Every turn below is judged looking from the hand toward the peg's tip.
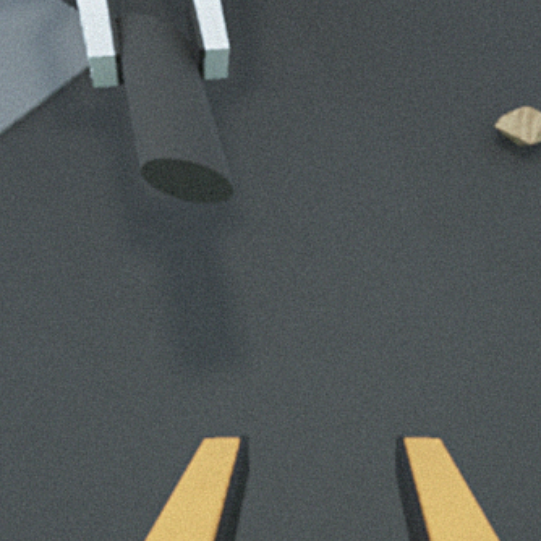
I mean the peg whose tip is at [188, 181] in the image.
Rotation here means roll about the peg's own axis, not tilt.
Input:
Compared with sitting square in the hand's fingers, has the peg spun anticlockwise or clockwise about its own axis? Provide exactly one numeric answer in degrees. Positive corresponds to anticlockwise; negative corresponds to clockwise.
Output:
+30.2
